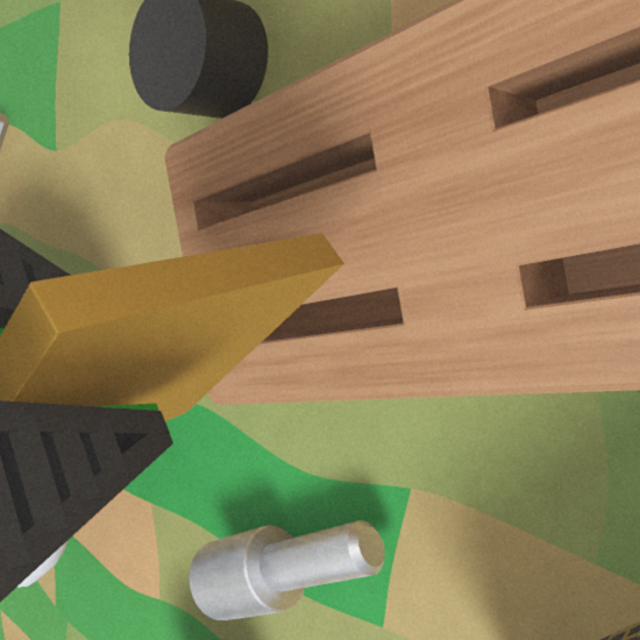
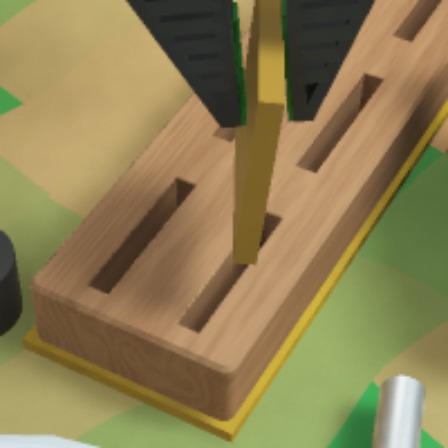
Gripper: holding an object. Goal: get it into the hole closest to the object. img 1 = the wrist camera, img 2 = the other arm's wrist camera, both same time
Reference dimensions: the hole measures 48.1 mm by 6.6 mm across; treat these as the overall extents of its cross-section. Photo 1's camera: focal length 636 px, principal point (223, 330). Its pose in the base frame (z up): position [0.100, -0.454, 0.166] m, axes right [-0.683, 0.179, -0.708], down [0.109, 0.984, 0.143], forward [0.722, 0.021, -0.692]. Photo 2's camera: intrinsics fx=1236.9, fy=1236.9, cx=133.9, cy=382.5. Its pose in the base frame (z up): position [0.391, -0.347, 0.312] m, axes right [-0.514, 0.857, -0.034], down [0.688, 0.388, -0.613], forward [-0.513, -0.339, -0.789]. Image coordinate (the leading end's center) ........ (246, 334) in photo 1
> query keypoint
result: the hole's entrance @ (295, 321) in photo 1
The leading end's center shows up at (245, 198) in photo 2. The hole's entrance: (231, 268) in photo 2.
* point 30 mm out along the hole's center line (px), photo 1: (185, 345)
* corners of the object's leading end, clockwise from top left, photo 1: (322, 233), (345, 263), (187, 411), (172, 386)
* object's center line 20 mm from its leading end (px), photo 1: (162, 361)
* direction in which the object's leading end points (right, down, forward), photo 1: [0.66, -0.20, 0.72]
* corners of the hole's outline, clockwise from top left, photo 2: (261, 209), (282, 217), (198, 332), (177, 323)
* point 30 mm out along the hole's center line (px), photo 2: (234, 186)
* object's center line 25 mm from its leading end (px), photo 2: (257, 123)
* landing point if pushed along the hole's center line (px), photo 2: (242, 254)
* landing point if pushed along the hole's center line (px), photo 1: (318, 318)
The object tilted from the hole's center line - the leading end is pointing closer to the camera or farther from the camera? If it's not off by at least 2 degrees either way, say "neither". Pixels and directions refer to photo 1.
farther
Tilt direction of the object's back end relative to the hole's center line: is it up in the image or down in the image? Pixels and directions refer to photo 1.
down
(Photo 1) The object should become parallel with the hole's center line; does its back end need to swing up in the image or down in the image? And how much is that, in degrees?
4 degrees up
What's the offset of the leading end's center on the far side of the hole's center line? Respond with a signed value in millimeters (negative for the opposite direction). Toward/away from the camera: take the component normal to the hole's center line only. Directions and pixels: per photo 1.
-6.0
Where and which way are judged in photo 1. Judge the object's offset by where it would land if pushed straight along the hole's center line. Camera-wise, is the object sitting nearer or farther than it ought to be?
nearer
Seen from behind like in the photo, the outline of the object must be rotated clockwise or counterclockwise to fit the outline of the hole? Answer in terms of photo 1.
clockwise
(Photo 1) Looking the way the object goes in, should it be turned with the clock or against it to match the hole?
With it
